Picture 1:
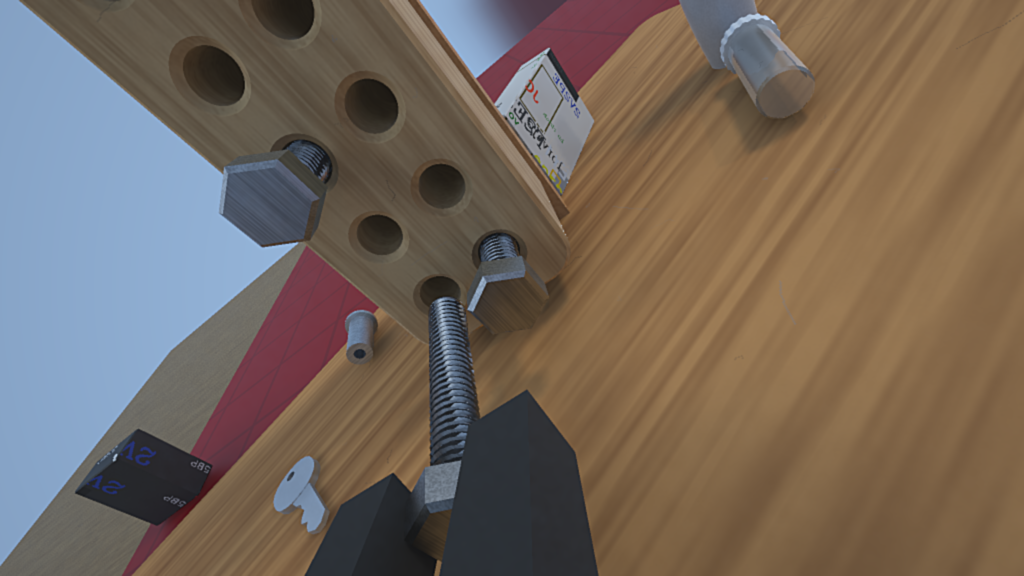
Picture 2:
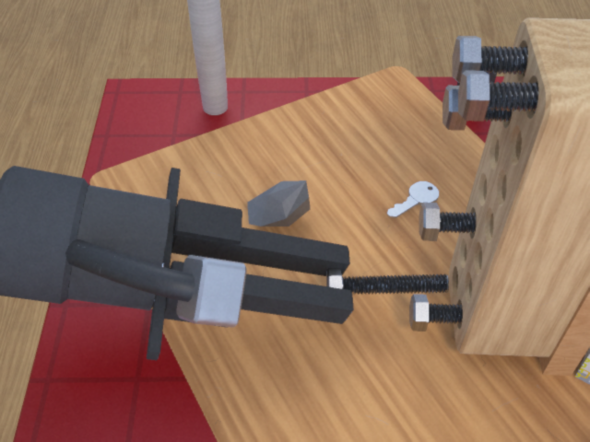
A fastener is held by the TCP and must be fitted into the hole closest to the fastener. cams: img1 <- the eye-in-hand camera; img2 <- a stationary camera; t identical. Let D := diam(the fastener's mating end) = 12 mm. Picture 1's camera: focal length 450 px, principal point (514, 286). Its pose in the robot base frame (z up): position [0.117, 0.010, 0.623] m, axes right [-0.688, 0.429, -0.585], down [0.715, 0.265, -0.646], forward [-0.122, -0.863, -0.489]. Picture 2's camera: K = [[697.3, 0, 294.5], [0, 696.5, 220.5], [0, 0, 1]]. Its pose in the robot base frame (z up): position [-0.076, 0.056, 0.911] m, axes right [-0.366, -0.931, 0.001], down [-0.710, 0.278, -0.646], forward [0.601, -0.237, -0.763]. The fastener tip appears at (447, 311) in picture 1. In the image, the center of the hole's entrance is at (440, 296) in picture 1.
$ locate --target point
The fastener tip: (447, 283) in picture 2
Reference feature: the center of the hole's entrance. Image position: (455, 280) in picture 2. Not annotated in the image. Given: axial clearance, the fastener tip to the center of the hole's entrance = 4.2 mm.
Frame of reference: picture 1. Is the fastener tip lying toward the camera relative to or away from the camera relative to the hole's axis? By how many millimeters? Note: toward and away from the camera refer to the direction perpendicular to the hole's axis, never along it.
Away, 2.6 mm
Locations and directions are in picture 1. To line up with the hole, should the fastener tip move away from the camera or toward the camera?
Toward
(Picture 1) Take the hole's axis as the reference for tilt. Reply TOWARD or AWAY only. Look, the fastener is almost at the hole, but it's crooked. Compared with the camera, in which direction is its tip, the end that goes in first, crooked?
AWAY
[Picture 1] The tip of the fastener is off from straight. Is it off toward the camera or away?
away
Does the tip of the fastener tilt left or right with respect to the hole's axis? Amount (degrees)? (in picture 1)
Left, 3°
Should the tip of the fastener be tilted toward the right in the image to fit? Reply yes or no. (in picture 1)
yes
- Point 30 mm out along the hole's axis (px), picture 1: (437, 358)
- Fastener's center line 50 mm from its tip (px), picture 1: (456, 433)
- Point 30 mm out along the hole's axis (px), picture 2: (405, 278)
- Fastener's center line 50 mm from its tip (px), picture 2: (365, 285)
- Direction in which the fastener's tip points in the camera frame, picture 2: [1.00, -0.02, 0.00]
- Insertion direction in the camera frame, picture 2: [1.00, 0.03, -0.03]
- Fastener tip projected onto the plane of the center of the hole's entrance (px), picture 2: (454, 283)
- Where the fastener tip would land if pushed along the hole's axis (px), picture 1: (447, 303)
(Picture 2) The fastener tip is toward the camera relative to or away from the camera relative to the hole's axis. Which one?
Away
